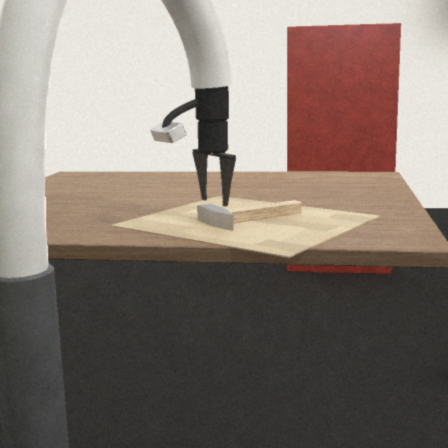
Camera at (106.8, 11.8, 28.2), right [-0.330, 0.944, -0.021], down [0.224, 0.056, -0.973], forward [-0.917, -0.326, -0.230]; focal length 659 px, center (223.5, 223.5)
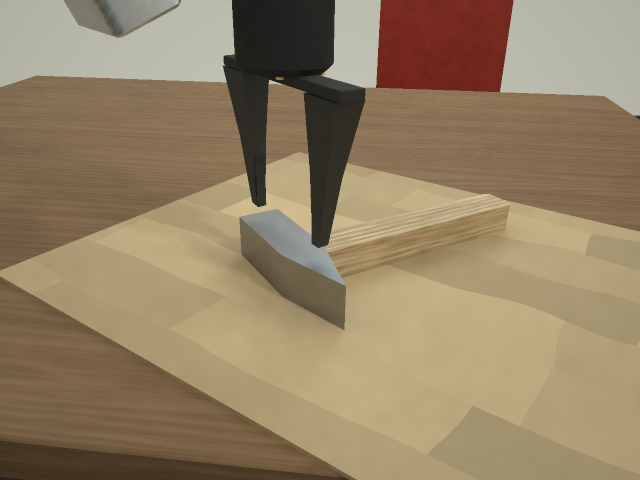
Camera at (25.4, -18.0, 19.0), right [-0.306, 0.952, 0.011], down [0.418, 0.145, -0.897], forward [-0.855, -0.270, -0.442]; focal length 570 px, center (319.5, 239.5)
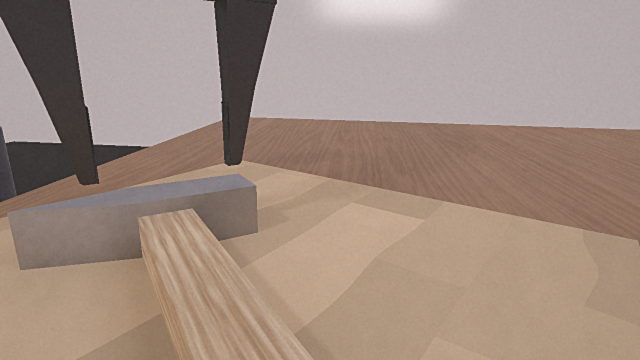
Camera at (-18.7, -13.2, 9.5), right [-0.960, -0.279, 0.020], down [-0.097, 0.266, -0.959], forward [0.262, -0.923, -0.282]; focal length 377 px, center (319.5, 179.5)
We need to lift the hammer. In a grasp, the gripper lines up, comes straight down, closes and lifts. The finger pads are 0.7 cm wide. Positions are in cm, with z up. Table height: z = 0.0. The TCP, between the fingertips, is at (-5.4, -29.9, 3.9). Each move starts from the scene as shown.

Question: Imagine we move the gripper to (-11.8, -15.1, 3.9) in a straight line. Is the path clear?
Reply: Yes

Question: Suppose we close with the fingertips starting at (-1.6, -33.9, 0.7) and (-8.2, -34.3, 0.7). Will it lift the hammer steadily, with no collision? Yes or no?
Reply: No

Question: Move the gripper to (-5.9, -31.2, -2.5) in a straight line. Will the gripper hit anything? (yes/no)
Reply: yes
